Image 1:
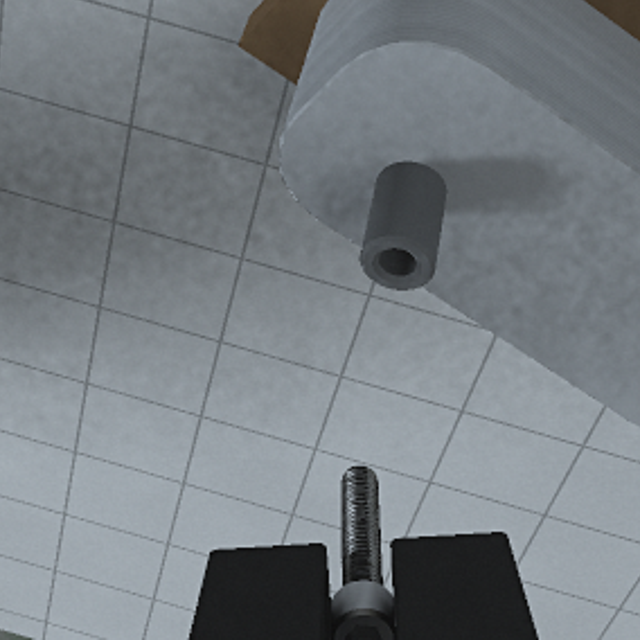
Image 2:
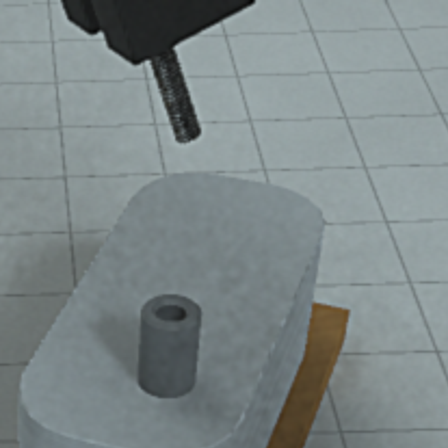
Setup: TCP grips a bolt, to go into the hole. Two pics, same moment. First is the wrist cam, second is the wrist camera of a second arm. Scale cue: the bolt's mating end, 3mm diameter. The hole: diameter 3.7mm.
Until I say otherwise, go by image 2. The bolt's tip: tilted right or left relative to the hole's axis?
right
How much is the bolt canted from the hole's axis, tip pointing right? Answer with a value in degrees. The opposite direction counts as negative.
20.9
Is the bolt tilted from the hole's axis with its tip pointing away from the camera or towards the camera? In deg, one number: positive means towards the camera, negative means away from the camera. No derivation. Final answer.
2.3
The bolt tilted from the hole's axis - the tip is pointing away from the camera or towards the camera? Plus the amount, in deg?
2.3° towards
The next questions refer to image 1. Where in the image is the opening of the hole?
(396, 266)
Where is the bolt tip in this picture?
(359, 480)
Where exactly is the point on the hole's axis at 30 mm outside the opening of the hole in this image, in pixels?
(343, 556)
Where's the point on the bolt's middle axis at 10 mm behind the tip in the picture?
(362, 567)
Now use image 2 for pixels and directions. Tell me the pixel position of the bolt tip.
(189, 136)
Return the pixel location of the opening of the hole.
(171, 309)
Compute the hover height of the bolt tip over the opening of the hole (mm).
22.9
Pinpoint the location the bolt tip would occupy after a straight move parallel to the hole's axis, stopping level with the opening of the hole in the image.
(175, 308)
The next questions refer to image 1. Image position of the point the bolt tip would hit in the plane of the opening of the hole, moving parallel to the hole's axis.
(397, 270)
